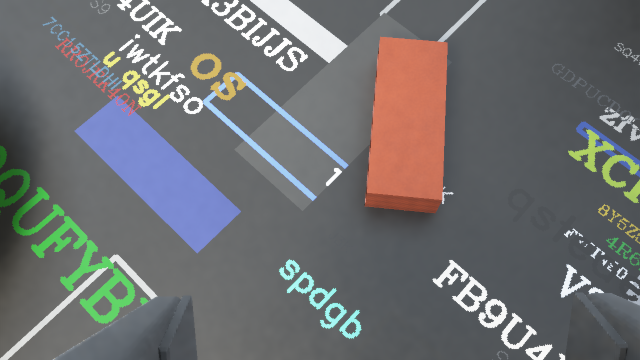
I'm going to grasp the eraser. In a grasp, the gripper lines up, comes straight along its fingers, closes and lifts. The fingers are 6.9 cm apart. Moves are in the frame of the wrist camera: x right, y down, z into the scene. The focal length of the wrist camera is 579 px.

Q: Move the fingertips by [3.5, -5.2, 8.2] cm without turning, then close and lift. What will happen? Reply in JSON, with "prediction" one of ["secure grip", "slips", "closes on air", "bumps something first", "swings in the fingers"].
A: {"prediction": "secure grip"}
